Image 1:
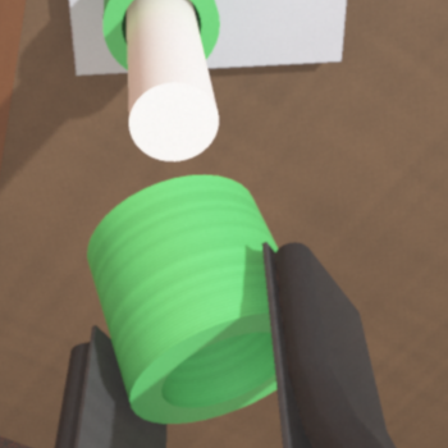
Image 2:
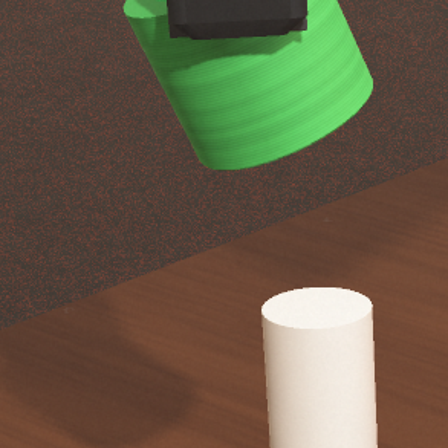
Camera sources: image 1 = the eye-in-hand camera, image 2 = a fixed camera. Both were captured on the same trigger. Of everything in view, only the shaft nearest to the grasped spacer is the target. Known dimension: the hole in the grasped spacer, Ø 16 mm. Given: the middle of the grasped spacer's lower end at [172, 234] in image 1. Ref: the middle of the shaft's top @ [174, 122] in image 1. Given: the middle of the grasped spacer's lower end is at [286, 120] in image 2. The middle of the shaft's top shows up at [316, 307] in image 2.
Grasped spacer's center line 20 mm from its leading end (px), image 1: [224, 365]
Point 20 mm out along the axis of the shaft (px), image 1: [183, 194]
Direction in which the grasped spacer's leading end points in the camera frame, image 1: [-0.31, -0.70, 0.65]
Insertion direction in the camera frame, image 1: [-0.07, -0.50, 0.86]
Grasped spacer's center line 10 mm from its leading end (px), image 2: [252, 48]
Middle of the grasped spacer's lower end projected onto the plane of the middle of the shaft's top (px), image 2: [296, 298]
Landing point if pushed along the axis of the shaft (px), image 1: [163, 145]

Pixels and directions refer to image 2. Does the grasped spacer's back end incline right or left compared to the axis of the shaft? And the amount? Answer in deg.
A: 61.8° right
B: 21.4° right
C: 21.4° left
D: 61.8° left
C

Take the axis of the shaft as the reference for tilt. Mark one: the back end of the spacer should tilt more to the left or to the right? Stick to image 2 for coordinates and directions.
right

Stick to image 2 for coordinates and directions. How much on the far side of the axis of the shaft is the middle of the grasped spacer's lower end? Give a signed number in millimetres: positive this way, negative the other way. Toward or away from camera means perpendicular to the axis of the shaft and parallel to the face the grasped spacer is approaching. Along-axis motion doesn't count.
+3.5

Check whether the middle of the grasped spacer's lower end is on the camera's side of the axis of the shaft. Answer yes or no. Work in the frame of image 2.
No

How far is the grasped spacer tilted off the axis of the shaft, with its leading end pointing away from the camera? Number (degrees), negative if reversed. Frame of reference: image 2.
+4.4

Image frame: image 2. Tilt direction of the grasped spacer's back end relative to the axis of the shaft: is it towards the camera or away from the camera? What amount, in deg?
Towards, 4.4°
